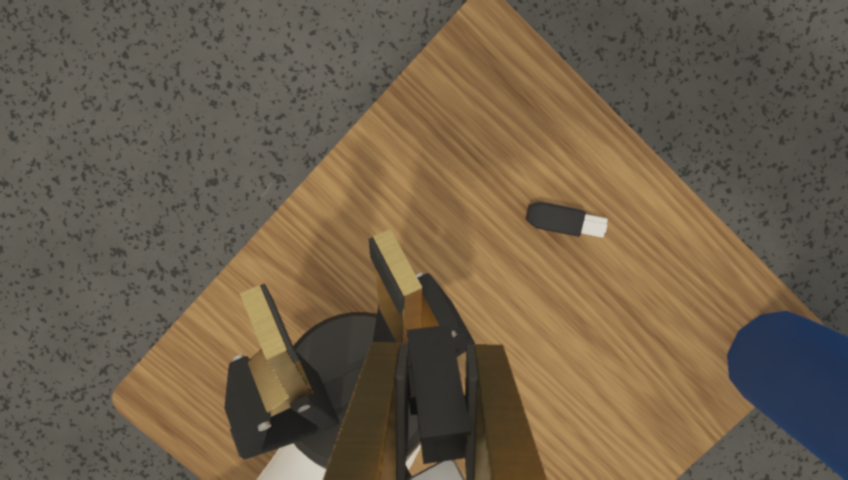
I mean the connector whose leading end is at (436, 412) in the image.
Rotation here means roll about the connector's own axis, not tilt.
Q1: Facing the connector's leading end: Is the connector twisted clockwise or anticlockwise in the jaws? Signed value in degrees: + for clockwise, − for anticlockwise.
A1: 9.4

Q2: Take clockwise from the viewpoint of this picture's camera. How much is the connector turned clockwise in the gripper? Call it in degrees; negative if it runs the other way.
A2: -9.4
